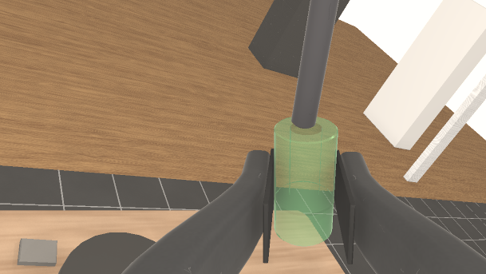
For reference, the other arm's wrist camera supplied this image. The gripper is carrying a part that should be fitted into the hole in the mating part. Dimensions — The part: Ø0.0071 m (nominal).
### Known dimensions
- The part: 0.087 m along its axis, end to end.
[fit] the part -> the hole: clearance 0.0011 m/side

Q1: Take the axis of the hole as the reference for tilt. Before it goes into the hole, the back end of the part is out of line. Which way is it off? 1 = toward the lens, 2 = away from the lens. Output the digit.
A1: 1

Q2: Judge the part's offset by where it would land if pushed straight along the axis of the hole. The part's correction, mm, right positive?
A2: 1 mm

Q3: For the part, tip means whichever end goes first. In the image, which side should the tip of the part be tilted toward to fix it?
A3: Right

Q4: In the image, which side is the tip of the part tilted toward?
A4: Left

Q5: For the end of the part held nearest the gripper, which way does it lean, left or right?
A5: right

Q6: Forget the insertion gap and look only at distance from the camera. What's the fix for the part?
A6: Move it toward the camera.
